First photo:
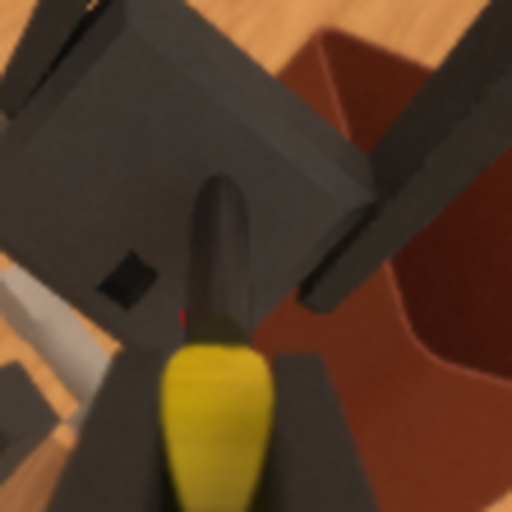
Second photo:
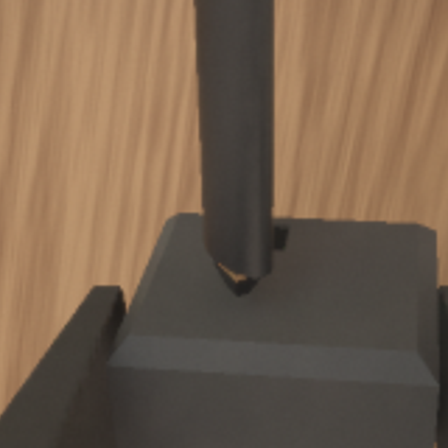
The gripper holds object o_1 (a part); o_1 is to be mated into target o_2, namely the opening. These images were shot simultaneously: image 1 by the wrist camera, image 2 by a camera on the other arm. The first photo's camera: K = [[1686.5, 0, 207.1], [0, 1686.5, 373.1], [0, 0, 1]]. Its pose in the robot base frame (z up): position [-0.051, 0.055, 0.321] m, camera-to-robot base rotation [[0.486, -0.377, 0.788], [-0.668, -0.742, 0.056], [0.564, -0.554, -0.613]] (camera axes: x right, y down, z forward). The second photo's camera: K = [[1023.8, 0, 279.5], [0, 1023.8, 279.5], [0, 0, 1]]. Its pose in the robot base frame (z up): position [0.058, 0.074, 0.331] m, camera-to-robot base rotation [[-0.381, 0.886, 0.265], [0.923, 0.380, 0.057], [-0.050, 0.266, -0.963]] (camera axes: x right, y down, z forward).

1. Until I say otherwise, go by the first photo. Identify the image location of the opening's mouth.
(128, 282)
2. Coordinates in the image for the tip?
(220, 210)
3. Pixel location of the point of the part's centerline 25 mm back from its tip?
(218, 297)
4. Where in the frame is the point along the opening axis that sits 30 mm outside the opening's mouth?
(109, 416)
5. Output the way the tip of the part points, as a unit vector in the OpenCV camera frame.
[0.01, -0.39, 0.92]
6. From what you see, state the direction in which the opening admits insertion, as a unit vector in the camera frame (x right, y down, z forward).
[0.01, -0.44, 0.90]
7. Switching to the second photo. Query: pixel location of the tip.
(238, 290)
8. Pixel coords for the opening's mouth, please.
(269, 236)
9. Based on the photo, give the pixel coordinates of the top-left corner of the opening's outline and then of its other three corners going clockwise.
(256, 224), (288, 225), (283, 249), (249, 247)
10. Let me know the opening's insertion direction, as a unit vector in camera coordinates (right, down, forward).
[0.02, 0.84, 0.54]
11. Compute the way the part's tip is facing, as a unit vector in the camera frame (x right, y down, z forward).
[-0.01, 0.82, 0.58]
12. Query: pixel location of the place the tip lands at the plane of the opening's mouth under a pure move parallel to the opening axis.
(238, 294)
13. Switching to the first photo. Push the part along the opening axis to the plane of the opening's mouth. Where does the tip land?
(220, 208)
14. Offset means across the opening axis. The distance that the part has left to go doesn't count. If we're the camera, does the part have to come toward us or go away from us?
away from us
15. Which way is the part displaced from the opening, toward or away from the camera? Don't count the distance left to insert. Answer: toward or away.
toward
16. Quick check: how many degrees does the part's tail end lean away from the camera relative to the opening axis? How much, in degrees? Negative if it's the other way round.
-3
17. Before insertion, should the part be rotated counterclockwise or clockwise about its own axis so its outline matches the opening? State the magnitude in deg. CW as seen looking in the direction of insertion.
clockwise, 39 deg
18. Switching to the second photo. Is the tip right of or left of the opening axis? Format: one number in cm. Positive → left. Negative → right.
+0.37
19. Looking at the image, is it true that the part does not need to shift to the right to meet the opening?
No
